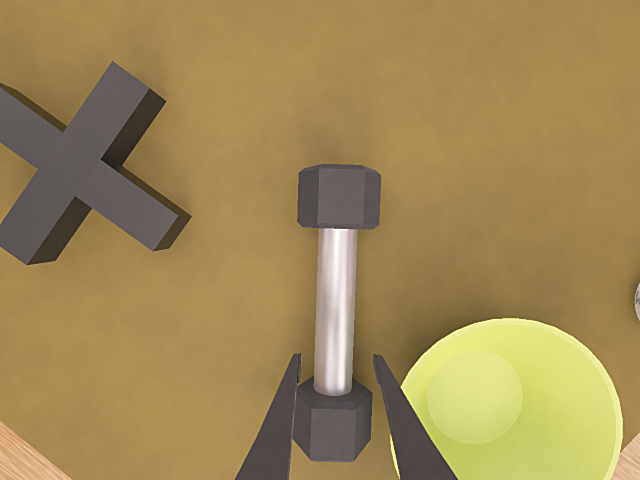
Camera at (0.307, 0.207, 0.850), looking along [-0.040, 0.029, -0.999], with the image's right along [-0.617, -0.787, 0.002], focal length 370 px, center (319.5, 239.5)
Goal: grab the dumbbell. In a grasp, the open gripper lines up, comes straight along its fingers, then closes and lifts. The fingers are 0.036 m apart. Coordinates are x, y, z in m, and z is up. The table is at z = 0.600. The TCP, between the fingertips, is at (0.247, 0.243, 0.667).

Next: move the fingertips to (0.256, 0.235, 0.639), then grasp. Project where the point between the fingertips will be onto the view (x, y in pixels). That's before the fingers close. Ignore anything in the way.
(336, 320)

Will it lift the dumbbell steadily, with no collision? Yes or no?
No
